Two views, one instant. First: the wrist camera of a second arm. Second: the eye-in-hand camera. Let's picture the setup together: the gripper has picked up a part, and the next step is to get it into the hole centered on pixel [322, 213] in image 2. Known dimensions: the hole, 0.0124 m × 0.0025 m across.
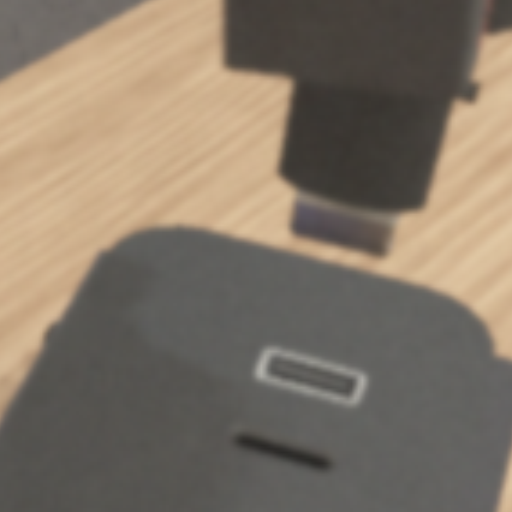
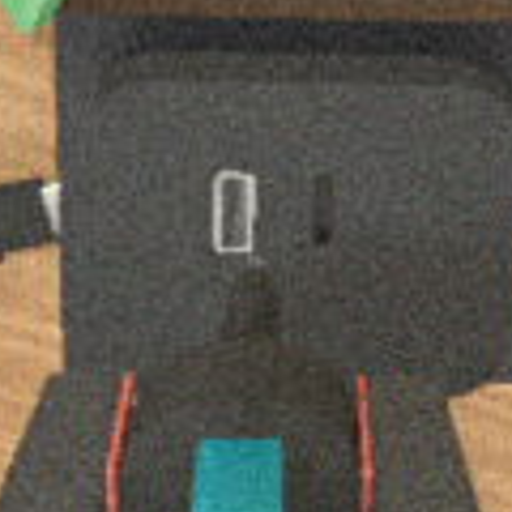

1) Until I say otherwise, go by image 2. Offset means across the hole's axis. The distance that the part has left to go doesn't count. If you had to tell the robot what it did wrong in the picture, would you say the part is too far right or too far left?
I'd say it's too far left.
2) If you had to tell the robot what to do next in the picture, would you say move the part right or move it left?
I'd say move it right.
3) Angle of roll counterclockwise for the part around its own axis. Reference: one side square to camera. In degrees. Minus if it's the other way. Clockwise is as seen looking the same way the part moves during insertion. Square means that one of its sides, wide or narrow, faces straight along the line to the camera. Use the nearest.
2
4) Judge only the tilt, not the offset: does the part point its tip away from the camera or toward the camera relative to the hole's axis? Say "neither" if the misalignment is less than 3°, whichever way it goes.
neither
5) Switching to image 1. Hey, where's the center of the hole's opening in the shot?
(282, 447)
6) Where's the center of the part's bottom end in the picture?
(338, 242)
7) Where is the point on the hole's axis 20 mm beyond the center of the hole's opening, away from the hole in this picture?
(308, 327)
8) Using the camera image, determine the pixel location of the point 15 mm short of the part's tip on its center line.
(362, 133)
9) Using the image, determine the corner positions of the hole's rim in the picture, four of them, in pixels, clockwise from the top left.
(237, 427), (333, 455), (329, 469), (231, 440)
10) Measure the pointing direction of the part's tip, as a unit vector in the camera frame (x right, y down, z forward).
[-0.02, 0.69, 0.73]
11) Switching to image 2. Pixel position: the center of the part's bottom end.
(253, 293)
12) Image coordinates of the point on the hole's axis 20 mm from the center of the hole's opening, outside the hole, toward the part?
(326, 277)
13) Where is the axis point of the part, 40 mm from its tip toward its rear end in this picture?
(242, 490)
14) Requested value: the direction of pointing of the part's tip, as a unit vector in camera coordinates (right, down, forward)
[-0.04, -0.25, 0.97]
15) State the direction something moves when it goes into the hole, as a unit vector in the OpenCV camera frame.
[-0.04, -0.25, 0.97]
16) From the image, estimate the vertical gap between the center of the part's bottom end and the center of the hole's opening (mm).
24.9 mm
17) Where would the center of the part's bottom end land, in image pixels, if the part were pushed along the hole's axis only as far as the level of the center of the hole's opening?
(258, 211)
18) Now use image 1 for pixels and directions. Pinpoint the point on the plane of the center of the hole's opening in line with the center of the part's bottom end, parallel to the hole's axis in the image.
(304, 395)
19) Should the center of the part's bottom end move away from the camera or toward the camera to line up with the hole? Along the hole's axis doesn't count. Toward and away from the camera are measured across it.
toward
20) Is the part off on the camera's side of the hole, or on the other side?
the other side
